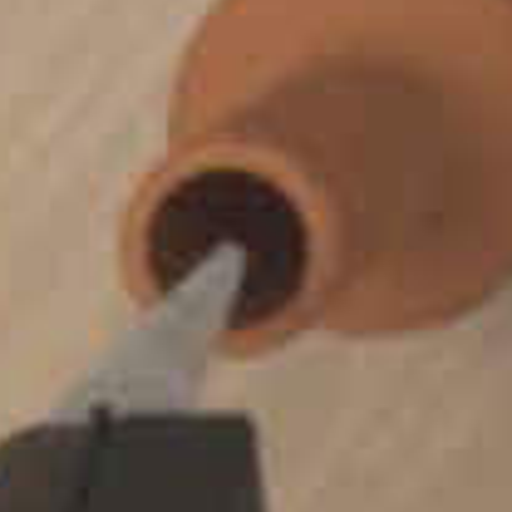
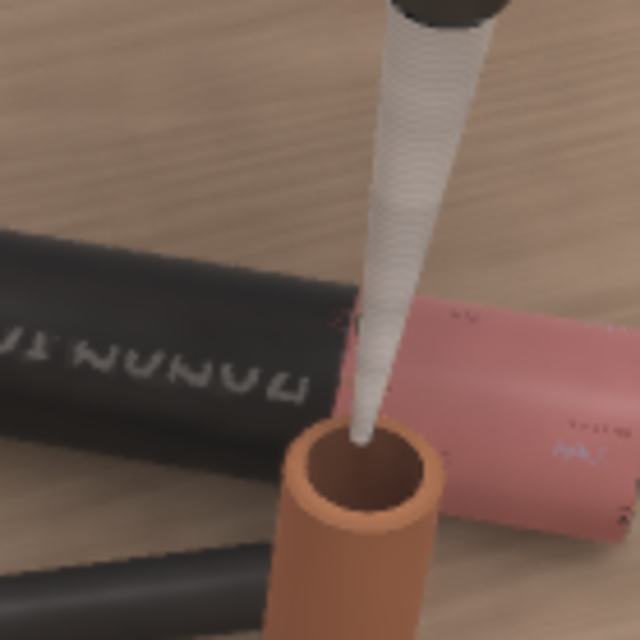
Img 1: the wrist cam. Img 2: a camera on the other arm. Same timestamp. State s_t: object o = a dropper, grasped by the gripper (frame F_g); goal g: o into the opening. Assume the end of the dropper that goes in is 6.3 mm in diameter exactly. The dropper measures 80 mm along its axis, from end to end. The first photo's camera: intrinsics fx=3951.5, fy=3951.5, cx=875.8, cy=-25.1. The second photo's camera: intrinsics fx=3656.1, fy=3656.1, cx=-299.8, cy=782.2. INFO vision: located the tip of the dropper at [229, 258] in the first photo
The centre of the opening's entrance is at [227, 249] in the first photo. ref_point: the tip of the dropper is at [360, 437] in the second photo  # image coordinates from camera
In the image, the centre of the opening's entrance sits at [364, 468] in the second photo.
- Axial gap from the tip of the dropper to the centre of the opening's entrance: 2.5 mm
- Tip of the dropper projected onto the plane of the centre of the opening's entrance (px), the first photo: [240, 249]
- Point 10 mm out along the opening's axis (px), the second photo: [381, 359]
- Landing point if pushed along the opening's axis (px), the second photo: [356, 464]
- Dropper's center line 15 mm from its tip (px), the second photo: [396, 249]
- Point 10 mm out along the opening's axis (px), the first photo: [180, 286]
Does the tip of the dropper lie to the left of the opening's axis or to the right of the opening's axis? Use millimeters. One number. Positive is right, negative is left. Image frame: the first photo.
0.6
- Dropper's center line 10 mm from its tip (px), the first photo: [187, 325]
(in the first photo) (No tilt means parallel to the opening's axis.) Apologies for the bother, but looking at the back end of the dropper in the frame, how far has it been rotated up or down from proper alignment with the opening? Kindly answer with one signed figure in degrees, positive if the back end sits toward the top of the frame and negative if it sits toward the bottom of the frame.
-7°
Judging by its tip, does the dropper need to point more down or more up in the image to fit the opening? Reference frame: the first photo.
down
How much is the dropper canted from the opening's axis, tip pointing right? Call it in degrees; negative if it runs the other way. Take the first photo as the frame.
-1
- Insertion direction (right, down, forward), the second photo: [0.04, 0.60, 0.80]
